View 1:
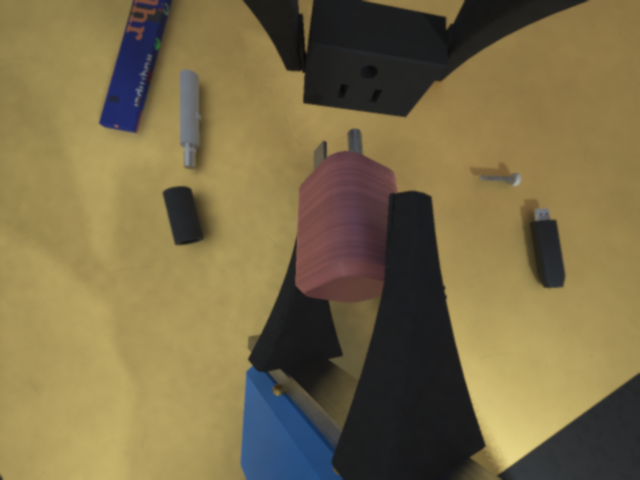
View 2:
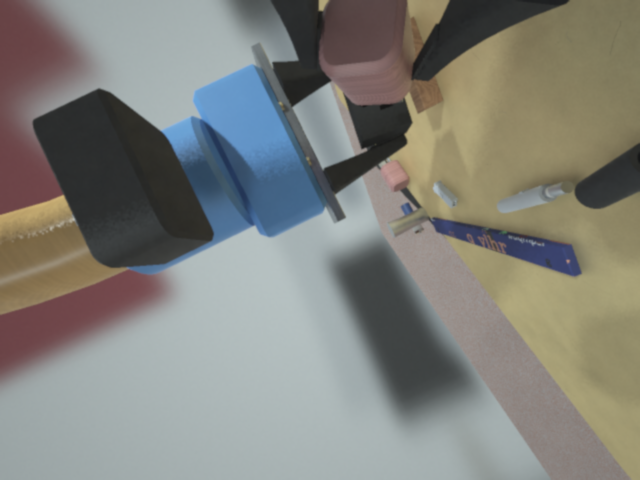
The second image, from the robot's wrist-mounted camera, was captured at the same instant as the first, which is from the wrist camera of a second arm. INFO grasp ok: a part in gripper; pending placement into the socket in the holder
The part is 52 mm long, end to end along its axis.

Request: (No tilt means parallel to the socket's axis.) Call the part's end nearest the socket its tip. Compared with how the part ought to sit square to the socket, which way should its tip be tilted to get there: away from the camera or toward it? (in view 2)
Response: Toward it

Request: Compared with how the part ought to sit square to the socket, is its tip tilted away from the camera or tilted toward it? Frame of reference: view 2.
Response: Away from the camera

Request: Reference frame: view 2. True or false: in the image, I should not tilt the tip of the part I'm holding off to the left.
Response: False

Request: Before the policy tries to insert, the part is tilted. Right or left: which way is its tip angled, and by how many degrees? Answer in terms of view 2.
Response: Right, 15 degrees

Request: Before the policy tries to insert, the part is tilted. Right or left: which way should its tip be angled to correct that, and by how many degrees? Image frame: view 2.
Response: Left, 15 degrees

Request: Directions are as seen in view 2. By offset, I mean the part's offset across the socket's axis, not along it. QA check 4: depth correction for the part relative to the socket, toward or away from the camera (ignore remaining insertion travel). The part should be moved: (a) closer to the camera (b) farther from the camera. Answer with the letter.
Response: b

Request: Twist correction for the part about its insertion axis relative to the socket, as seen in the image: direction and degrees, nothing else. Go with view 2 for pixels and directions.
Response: counterclockwise 24°

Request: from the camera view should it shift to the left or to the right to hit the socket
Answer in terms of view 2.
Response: to the left

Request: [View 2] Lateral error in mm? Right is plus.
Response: 5.0 mm

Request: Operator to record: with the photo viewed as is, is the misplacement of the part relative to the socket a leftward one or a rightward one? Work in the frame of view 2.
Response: Rightward
